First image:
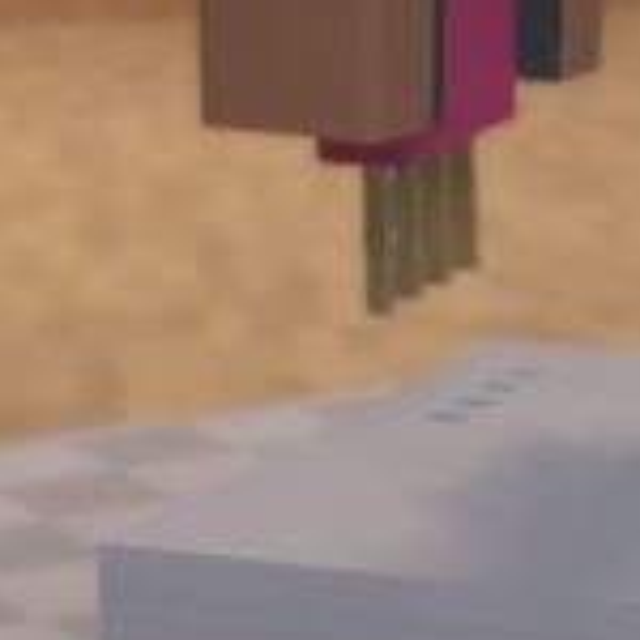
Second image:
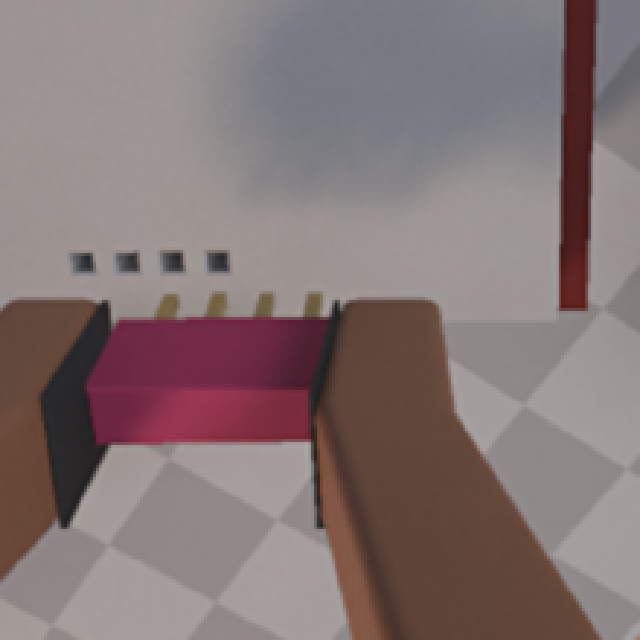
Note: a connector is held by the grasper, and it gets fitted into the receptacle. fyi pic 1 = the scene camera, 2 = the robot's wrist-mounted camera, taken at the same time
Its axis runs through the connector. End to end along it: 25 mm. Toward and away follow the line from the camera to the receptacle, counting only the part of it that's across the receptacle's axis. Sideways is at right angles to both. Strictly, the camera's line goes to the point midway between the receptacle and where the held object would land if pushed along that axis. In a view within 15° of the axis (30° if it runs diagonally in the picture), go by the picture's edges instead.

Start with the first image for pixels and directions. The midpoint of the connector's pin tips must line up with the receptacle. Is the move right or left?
Right
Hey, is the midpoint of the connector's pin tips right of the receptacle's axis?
No
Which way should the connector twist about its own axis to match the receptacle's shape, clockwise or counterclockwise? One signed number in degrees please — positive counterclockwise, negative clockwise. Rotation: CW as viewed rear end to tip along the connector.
0
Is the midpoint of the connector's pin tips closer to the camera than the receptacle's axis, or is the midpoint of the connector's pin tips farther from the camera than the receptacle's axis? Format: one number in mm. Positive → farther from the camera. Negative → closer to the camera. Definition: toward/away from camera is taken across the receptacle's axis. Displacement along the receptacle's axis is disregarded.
-11.3
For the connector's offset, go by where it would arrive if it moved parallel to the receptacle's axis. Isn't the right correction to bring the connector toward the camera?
No
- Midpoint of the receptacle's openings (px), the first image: (488,393)
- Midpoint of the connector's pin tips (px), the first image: (424,290)
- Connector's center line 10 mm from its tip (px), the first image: (420,149)
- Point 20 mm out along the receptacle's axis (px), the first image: (485,124)
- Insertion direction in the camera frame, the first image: [0.02, 1.00, 0.10]
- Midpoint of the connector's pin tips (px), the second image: (244,298)
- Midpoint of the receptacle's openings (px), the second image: (149,263)
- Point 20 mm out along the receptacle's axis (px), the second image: (106,342)
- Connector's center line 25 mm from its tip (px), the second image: (207,415)
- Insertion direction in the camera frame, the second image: [0.00, -0.47, 0.88]
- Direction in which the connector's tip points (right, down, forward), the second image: [-0.02, -0.47, 0.88]
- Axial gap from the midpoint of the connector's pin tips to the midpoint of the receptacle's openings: 9.9 mm
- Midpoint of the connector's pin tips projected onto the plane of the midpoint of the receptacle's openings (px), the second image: (257,262)
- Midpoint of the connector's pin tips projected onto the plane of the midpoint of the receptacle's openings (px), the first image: (426,429)
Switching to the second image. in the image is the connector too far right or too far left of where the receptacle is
too far right
